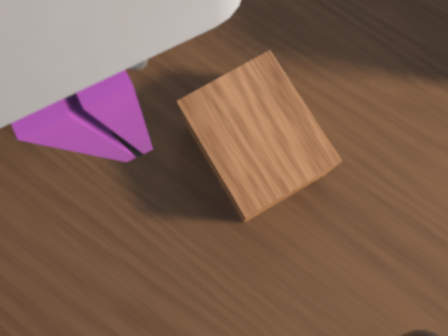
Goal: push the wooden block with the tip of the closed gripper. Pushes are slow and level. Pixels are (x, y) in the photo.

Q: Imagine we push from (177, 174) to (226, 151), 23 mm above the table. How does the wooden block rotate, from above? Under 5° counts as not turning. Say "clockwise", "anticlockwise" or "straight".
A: straight

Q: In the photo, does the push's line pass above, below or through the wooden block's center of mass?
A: Through it

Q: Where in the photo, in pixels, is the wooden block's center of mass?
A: (256, 140)
